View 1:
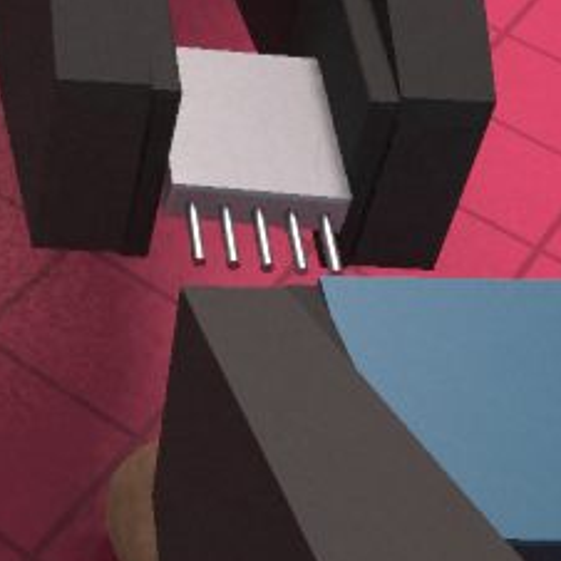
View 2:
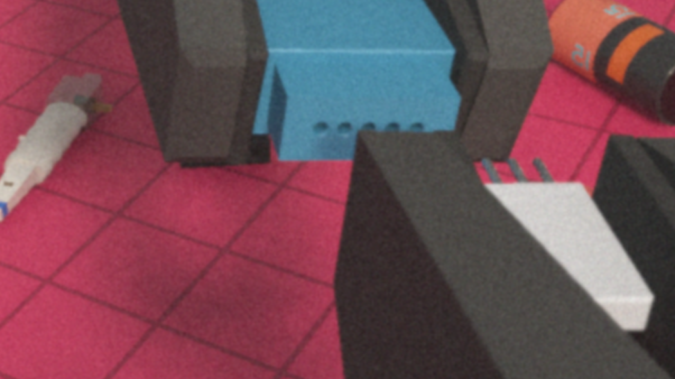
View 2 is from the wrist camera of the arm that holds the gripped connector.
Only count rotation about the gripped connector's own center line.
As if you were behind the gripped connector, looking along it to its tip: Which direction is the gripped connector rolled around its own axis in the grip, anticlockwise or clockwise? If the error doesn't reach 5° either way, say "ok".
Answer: ok
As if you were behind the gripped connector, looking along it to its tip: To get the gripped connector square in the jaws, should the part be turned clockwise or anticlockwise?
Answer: clockwise
